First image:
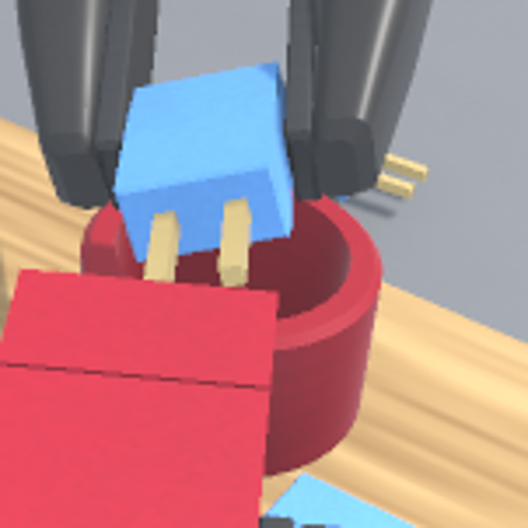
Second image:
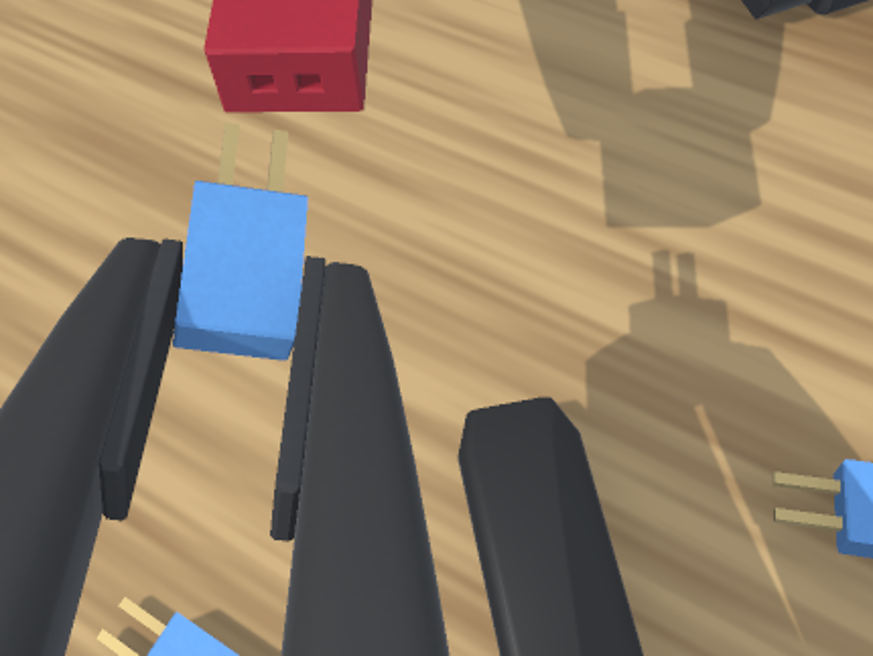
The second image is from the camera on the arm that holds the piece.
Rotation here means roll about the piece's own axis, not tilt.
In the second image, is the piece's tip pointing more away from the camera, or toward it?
away
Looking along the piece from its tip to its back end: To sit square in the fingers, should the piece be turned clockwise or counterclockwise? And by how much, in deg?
7° clockwise
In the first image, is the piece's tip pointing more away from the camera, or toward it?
toward
